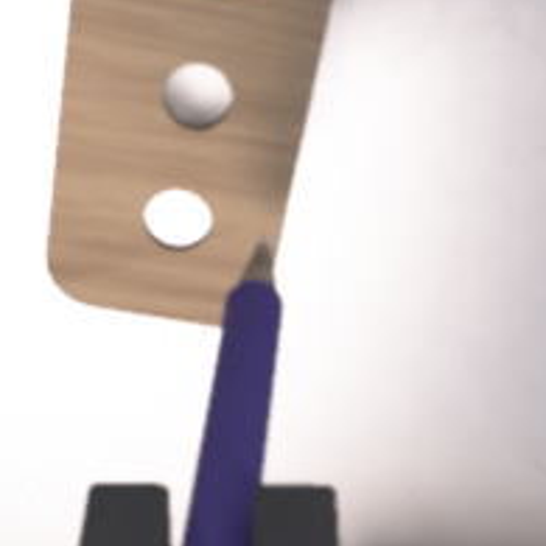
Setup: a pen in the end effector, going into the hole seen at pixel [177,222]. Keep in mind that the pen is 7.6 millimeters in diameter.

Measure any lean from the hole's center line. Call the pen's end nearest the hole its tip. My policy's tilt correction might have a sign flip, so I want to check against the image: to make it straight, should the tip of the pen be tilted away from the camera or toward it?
The tip should be tilted away from the camera.
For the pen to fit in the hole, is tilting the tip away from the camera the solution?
Yes
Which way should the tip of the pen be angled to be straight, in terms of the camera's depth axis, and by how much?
Away from the camera, 4°
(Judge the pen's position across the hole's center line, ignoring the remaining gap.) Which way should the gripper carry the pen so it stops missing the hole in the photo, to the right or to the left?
It should carry it to the left.
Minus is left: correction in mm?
-12 mm
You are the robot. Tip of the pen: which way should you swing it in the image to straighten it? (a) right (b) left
b
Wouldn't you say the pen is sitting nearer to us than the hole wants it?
Yes
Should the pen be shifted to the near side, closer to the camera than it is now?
No
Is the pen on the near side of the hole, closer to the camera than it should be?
Yes
